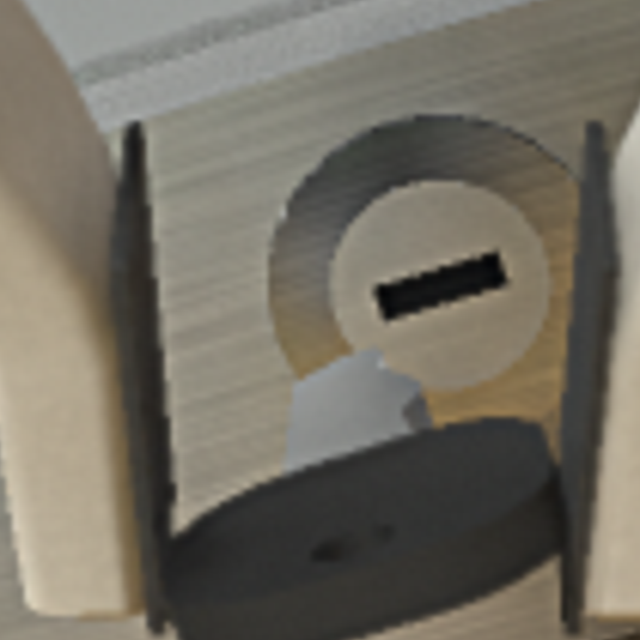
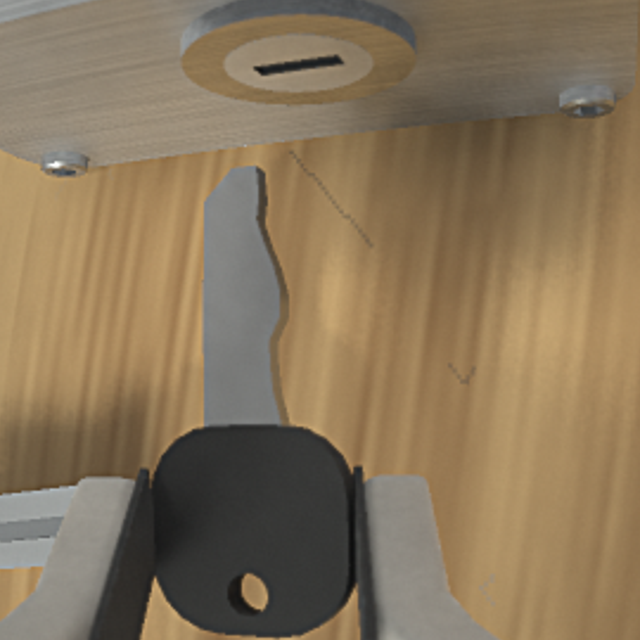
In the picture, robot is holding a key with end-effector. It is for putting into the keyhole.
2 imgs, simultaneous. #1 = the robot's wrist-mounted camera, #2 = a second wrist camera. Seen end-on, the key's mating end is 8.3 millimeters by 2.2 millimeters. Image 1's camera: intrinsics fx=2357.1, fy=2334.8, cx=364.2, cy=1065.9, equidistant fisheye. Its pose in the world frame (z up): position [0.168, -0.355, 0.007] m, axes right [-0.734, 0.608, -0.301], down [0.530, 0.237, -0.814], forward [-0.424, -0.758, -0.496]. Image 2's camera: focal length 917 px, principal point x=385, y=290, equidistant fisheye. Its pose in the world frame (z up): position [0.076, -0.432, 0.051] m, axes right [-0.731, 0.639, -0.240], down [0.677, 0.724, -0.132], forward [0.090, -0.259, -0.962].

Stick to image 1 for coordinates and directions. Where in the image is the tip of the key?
x=364, y=368
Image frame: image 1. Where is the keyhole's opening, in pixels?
x=440, y=286
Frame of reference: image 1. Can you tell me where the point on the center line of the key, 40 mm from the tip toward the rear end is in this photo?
x=364, y=575
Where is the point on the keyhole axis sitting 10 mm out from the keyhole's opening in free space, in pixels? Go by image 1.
x=446, y=319
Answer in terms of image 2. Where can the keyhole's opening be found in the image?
x=298, y=65
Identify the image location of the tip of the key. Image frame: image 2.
x=248, y=169
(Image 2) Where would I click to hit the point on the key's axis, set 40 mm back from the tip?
x=254, y=593
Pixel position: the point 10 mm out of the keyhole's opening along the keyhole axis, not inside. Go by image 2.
x=299, y=165
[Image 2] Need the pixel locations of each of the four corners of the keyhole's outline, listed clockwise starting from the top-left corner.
x=251, y=66, x=337, y=54, x=345, y=63, x=261, y=75
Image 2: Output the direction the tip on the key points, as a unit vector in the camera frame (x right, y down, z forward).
[-0.03, -0.99, 0.15]
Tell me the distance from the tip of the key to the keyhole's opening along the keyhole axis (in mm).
9.4 mm
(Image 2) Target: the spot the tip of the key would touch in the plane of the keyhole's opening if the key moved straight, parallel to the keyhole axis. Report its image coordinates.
x=248, y=79
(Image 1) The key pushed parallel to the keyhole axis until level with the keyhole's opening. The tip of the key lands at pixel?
x=363, y=334
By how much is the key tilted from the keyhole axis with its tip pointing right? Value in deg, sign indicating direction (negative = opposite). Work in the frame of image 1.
0
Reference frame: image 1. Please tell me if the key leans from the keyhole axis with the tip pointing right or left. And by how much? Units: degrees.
0°
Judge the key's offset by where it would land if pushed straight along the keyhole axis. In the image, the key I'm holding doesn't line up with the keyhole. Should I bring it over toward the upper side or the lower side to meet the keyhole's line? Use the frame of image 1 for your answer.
upper
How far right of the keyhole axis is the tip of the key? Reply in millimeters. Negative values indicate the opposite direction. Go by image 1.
-5.0
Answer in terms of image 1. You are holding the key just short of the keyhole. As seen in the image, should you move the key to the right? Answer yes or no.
Yes
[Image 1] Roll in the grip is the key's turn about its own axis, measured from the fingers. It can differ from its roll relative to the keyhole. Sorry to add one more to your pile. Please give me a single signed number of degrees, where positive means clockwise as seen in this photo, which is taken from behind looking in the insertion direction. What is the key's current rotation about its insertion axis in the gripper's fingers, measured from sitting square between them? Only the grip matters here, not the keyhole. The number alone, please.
-19
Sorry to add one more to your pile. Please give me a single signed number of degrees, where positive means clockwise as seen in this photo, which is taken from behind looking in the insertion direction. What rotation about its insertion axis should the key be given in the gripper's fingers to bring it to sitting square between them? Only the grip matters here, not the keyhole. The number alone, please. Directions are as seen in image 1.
19
